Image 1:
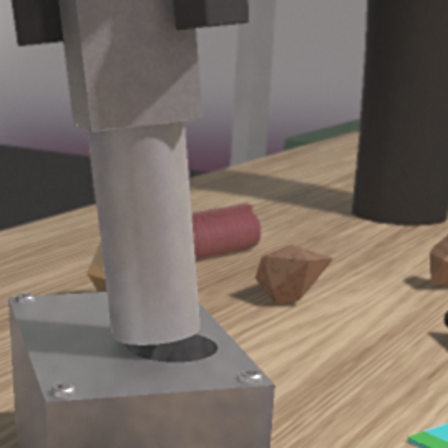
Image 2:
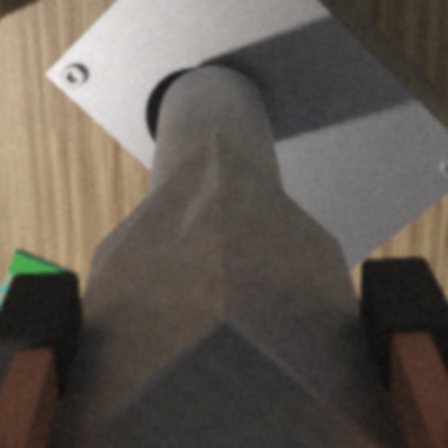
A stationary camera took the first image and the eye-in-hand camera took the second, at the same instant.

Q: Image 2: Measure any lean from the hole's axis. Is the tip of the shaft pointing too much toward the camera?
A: No

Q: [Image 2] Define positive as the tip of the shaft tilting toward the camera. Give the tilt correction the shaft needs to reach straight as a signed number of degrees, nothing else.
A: 3

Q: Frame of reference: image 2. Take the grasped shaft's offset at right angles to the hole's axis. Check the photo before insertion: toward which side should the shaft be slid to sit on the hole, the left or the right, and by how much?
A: The left, 3.8 mm

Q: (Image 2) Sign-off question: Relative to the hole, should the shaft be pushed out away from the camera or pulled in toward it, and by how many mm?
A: Out away from the camera, 3.5 mm

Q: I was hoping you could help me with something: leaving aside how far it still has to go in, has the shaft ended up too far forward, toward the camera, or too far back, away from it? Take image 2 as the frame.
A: forward

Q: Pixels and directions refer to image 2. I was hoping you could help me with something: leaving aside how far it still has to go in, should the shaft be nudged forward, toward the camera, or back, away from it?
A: back

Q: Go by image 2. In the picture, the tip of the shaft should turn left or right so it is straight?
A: right

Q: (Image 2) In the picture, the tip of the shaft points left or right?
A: left

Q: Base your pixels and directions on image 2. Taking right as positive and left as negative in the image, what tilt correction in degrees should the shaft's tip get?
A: 6°
